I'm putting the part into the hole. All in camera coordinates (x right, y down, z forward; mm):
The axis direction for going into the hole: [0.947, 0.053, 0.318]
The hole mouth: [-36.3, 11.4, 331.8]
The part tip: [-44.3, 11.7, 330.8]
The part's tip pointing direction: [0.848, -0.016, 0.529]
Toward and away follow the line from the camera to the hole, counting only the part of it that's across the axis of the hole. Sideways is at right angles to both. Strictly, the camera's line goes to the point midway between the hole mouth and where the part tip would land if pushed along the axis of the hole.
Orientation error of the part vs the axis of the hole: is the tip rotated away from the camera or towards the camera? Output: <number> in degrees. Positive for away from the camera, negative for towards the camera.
13

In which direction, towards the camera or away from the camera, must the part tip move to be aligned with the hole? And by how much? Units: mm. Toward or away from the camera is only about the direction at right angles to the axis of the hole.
towards, 1.6 mm

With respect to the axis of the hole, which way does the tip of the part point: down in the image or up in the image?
up

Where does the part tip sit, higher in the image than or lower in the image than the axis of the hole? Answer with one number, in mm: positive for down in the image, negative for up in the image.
0.8
